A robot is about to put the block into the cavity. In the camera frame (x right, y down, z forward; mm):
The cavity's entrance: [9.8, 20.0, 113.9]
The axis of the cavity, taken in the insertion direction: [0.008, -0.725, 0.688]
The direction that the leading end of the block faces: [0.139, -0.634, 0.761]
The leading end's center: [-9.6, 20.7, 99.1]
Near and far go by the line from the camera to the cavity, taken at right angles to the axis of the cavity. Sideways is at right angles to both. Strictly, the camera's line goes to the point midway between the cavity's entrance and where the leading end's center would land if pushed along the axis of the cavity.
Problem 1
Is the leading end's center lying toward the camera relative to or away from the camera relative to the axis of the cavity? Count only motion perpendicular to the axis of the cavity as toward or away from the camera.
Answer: Toward
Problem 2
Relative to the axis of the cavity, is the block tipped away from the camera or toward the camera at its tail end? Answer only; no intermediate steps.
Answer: Toward
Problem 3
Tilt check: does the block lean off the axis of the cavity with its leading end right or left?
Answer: Right
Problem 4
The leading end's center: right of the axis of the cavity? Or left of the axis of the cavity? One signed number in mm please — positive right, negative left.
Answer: -19
